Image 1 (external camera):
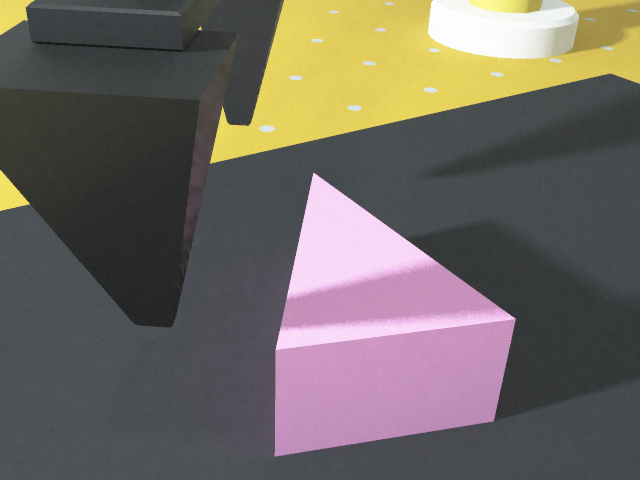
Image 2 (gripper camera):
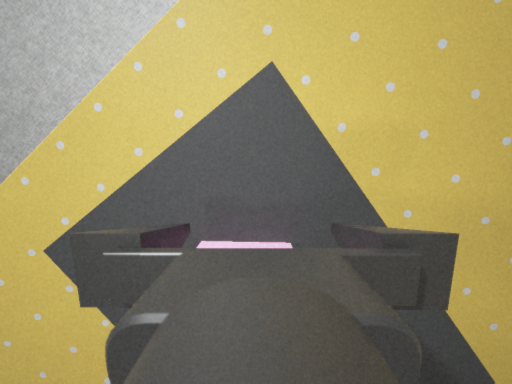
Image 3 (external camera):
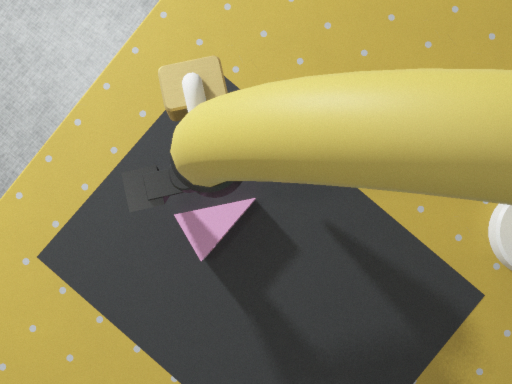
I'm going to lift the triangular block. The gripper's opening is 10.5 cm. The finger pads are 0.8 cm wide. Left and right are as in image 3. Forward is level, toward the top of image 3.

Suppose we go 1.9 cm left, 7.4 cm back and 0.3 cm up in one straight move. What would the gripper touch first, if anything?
Nothing
